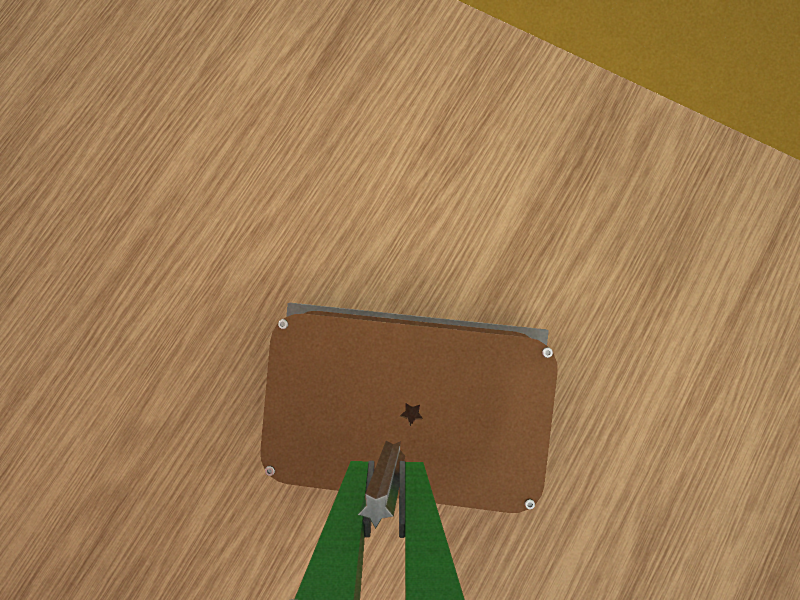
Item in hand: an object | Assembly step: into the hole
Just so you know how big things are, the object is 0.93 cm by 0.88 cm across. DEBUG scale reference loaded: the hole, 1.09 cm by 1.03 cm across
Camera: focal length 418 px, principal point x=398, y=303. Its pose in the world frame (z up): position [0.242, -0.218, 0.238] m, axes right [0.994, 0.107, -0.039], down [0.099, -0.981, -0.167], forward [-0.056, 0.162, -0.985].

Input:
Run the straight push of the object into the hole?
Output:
Not yet. Tilt the object's tail end 5° away from the camera, pivoting on its tip. Turn it 5° clockwise, as seen from its tail end. Shift the object 5 mm right and 7 mm towards the camera. Then guide it straight in.

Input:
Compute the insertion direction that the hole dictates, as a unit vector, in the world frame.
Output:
[0.00, 0.20, -0.98]

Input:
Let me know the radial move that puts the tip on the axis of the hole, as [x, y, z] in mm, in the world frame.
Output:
[5.6, 6.8, 1.4]

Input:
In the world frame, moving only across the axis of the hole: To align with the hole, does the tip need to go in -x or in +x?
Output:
+x

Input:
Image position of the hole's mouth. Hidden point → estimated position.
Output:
x=411, y=413

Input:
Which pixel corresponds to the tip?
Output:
x=393, y=451

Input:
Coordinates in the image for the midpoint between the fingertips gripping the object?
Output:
x=387, y=467

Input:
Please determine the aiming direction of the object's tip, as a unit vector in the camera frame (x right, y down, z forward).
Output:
[0.08, 0.05, 1.00]

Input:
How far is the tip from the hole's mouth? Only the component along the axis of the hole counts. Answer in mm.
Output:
27 mm

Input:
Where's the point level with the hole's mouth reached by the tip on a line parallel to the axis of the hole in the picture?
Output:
x=397, y=427

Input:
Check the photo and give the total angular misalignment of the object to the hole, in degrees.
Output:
5
